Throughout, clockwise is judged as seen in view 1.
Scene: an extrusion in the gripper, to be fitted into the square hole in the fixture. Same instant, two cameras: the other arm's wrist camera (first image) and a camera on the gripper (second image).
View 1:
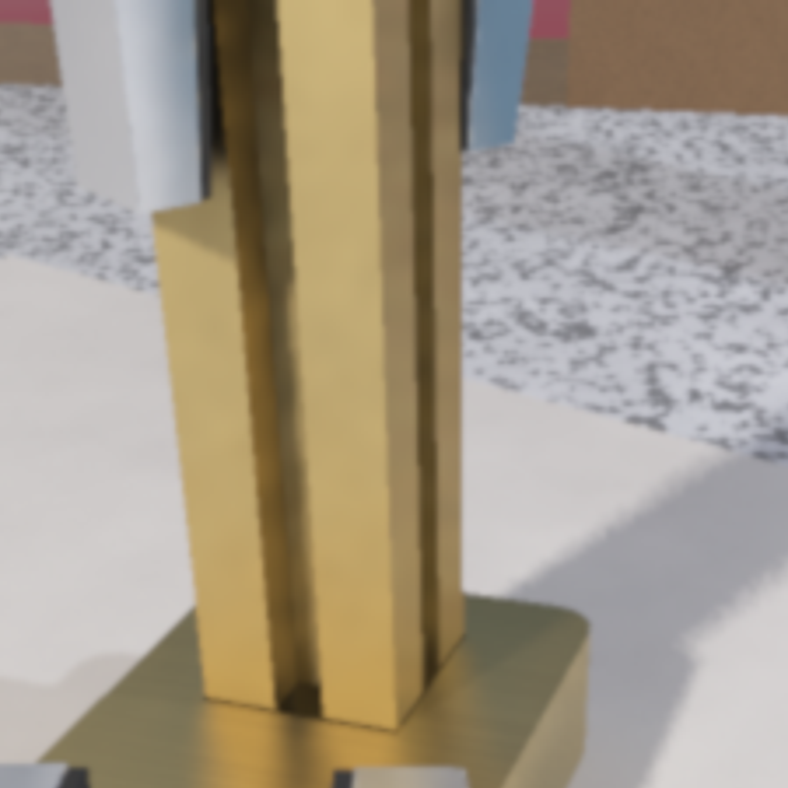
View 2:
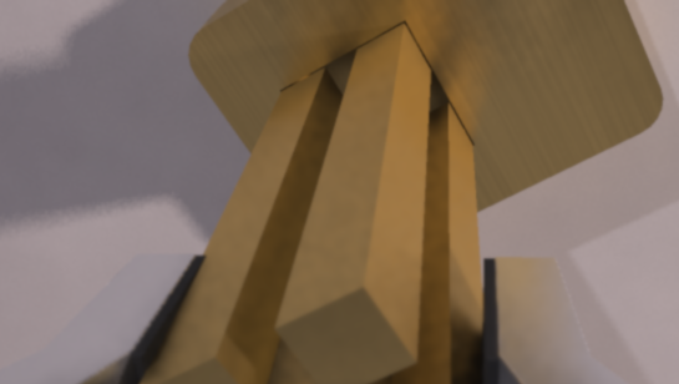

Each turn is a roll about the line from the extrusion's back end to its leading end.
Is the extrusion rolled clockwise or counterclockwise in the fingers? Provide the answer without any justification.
counterclockwise
